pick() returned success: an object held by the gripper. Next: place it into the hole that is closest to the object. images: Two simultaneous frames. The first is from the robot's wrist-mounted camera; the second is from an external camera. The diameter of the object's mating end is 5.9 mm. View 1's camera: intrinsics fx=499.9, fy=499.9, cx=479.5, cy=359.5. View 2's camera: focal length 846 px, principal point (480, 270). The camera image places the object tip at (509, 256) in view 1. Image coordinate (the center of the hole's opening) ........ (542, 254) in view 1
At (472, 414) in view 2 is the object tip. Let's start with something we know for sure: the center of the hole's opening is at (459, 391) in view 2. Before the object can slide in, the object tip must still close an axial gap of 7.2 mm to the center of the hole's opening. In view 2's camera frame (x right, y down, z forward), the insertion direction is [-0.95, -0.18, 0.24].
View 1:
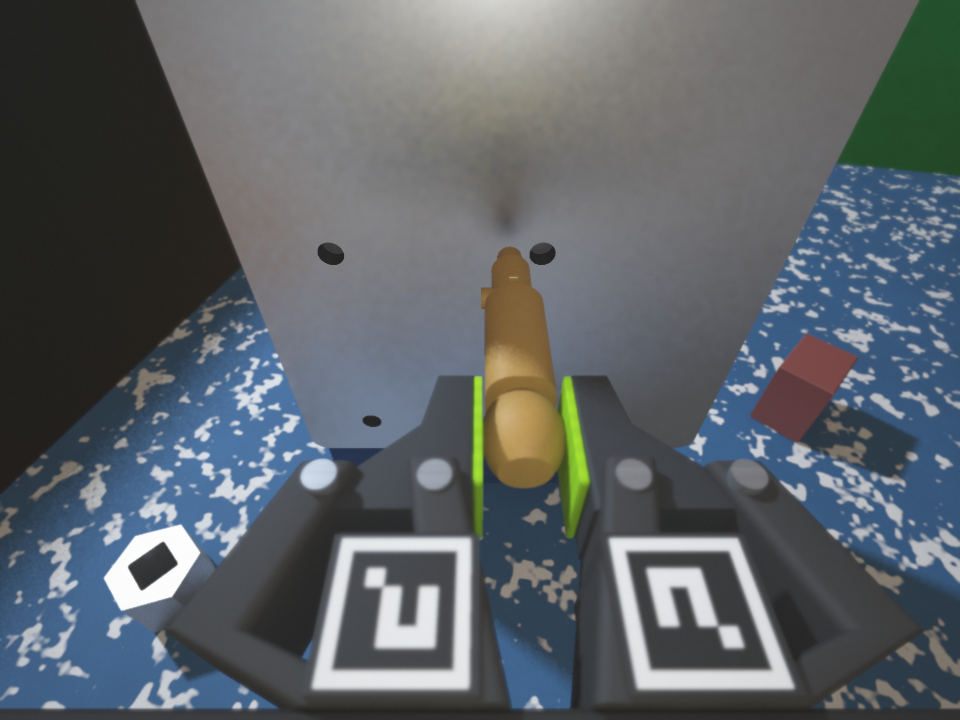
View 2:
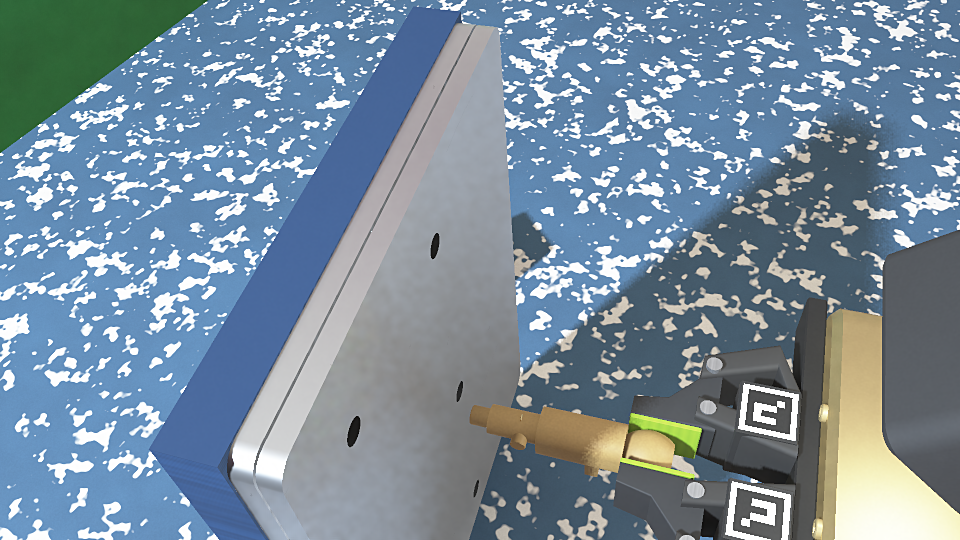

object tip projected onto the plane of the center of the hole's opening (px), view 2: (449, 409)
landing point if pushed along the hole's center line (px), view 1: (508, 240)

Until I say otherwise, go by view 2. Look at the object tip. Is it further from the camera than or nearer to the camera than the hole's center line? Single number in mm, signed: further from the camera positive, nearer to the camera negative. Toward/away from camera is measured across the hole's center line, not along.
-8

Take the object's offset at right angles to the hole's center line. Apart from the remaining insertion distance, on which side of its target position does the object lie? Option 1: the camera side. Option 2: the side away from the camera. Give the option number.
1
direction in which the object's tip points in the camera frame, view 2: [-0.95, -0.18, 0.24]
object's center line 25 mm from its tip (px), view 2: (553, 432)

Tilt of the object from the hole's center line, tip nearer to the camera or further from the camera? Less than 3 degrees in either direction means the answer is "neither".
neither
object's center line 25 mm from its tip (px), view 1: (514, 325)
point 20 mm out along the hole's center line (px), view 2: (521, 405)
